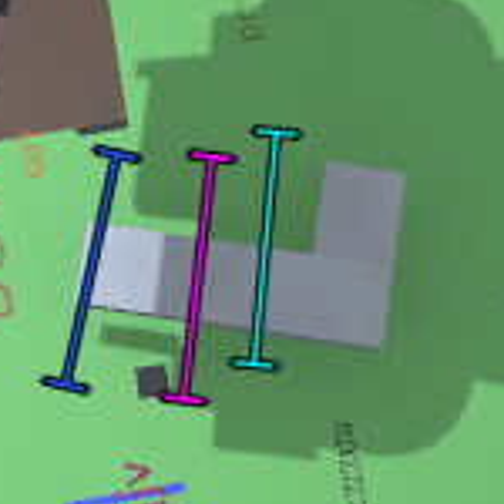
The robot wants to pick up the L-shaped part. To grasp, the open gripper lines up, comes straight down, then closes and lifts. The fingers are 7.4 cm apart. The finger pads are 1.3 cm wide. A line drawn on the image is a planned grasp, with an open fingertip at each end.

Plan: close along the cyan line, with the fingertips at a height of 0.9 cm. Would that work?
Yes.
